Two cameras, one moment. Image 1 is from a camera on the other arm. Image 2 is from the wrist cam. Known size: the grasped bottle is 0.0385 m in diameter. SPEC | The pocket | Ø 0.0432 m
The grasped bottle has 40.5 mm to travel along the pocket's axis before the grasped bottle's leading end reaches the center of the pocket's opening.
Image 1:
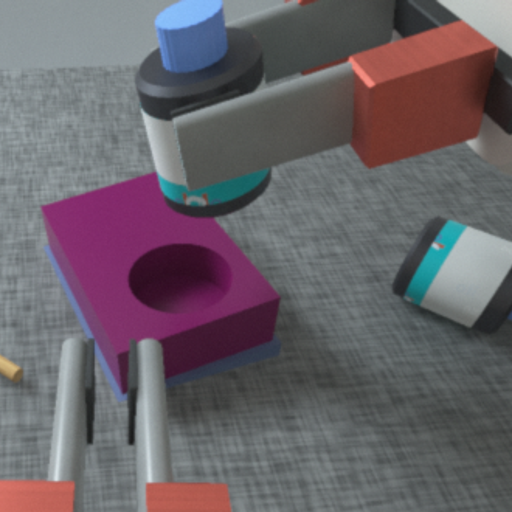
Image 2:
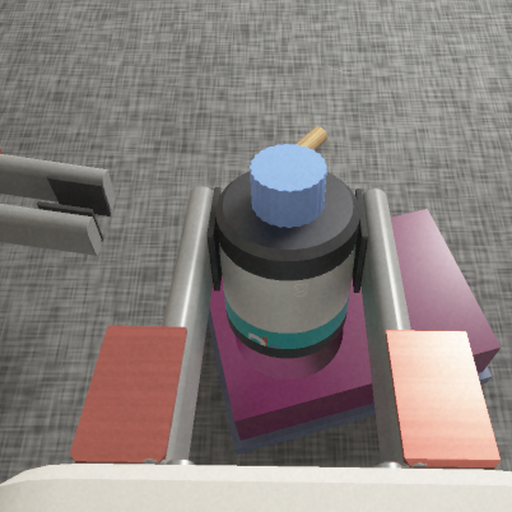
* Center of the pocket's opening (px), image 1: (179, 276)
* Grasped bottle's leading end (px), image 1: (216, 187)
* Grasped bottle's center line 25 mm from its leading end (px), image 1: (206, 122)
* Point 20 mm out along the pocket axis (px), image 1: (179, 237)
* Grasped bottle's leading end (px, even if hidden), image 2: (286, 310)
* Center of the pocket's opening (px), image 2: (288, 326)
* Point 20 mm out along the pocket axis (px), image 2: (288, 302)
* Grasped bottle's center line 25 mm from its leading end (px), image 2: (287, 257)
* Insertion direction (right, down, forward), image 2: [0.02, 0.59, 0.81]
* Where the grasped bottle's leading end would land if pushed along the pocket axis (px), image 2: (288, 358)
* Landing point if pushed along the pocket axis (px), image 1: (211, 272)
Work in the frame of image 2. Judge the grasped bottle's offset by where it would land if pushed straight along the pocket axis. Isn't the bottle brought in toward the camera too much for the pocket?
Yes
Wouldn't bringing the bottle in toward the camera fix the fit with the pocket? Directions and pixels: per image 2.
No
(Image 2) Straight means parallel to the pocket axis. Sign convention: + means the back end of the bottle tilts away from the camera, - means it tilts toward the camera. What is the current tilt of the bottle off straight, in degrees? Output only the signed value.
+11
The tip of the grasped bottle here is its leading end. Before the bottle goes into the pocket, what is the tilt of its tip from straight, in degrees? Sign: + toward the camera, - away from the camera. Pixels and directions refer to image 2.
+11°
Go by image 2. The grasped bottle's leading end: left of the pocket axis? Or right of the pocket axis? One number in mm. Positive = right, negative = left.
-0.6
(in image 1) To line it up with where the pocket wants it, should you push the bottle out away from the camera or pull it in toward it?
Pull in
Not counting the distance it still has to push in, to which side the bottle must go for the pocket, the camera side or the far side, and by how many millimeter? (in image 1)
To the camera side, 2.4 mm.
